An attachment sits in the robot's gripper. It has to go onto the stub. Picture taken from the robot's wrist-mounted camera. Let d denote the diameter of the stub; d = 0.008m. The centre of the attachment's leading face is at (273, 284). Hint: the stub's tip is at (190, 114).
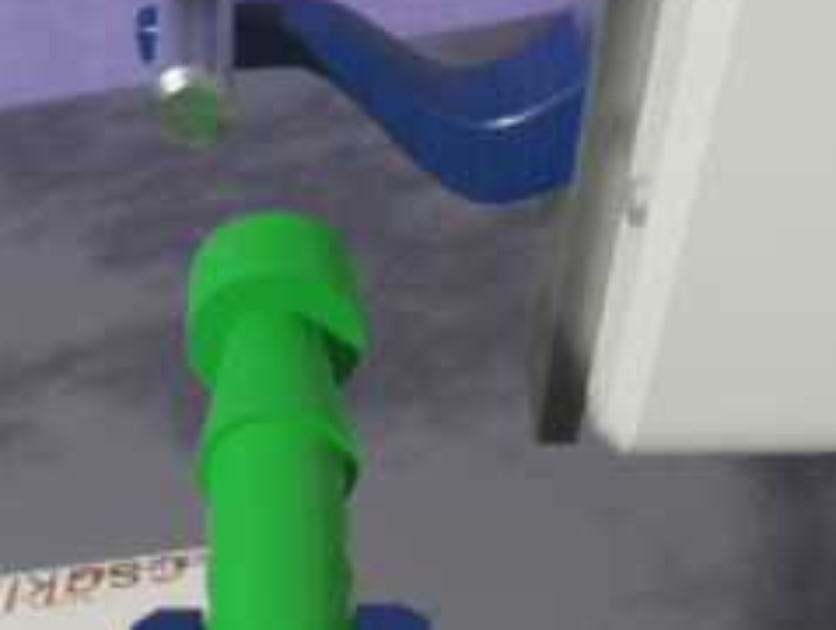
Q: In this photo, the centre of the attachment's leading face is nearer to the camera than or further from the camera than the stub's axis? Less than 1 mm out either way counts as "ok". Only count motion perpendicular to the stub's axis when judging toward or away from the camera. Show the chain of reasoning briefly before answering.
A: Leading end at (273, 284), stub at (190, 114)
Gap along the axis ≈ 8.6 mm
Pushed straight on, it lands at (272, 231)
Its miss has a component of 115.5 px further from the camera
Scale that way ≈ 9.08 px/mm
Offset = 115.5 / 9.08 = 12.7 mm
Answer: further
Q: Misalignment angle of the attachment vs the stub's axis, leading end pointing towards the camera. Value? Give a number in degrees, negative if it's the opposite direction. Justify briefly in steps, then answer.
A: If it were straight, the attachment would be seen about 37° from end-on
It's seen about 37° from end-on
Its rear end leans 37 - 37 = 0°
Answer: 0
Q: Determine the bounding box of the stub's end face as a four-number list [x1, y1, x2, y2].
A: [161, 86, 219, 141]
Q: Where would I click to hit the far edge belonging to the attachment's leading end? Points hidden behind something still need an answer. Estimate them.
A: (270, 349)
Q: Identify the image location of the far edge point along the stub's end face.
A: (190, 141)
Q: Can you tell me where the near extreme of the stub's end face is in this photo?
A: (190, 86)
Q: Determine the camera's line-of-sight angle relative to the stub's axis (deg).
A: 30
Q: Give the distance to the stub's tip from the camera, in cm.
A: 12.4 cm
